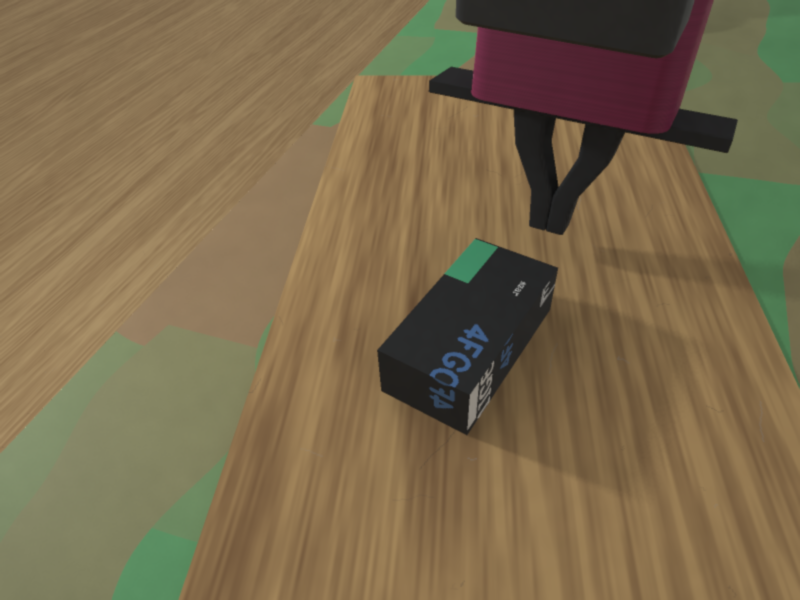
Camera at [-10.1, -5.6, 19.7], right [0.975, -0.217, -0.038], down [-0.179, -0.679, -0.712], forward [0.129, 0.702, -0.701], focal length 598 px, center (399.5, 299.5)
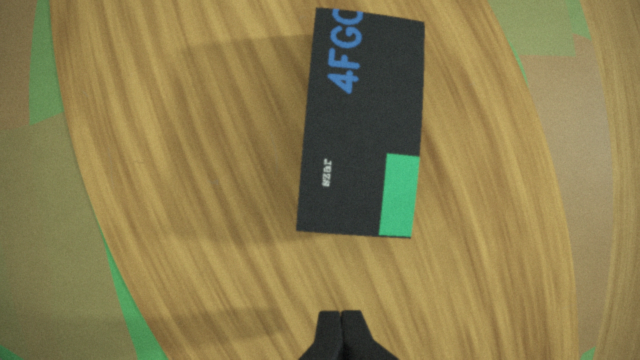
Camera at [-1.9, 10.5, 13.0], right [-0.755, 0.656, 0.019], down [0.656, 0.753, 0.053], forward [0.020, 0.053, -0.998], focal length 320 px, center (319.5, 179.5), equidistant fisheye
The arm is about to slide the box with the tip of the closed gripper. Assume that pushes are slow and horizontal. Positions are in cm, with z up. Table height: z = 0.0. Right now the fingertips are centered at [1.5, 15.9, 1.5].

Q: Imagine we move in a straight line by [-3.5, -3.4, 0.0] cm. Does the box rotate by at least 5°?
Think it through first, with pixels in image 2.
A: The push goes from [339, 323] to [353, 202].
In image 2, it goes mostly up.
The center of mass is at [359, 123].
The push's line passes through the center of mass.
Pushing up, through the center of mass, slides it with almost no turn.
Answer: No

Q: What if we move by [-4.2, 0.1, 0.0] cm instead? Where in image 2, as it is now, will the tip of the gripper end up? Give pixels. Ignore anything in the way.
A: [423, 258]
